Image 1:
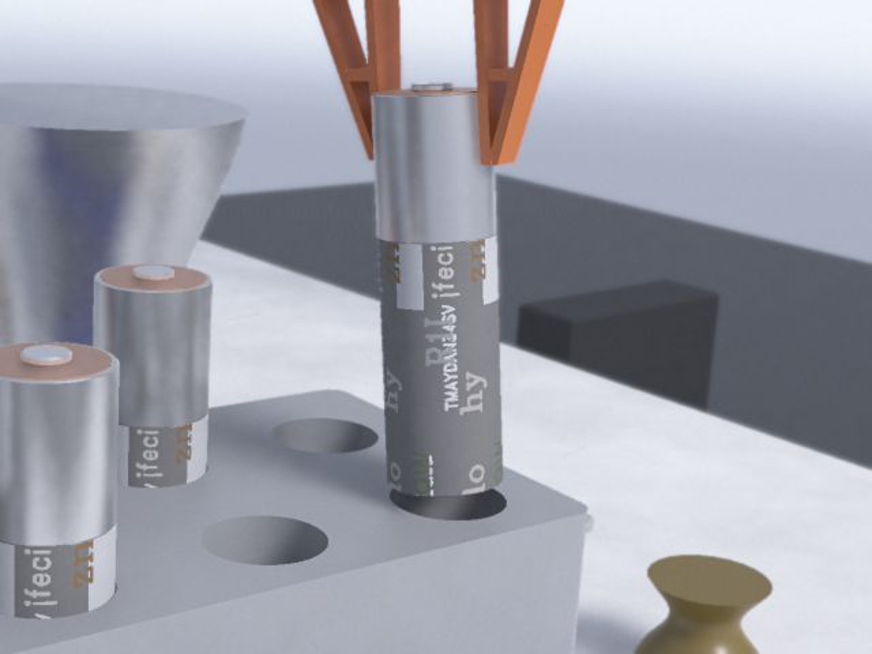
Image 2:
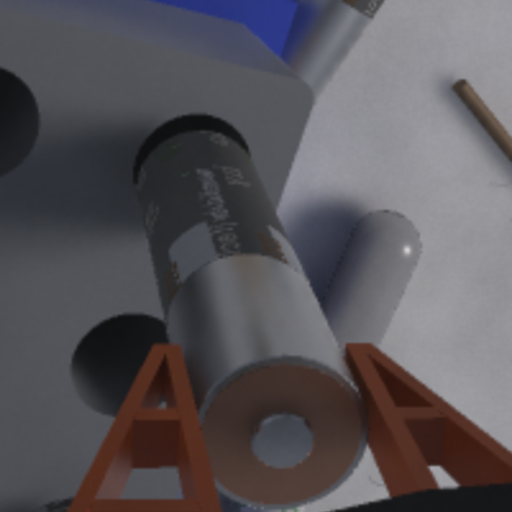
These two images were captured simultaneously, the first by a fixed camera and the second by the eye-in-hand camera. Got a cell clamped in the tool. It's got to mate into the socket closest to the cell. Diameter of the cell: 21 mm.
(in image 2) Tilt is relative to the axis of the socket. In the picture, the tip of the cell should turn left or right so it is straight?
left
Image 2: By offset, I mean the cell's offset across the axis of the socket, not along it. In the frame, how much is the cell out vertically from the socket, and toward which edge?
1.3 mm, toward the bottom edge
